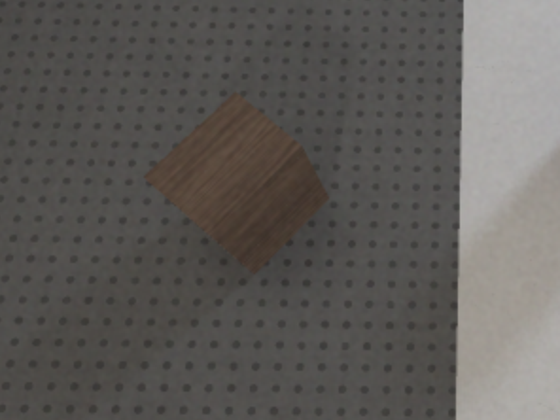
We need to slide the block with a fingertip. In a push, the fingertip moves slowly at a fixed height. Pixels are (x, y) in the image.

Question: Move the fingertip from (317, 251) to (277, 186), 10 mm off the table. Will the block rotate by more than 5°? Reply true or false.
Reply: true

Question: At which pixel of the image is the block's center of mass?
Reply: (245, 188)

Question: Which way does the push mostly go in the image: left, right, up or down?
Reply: up
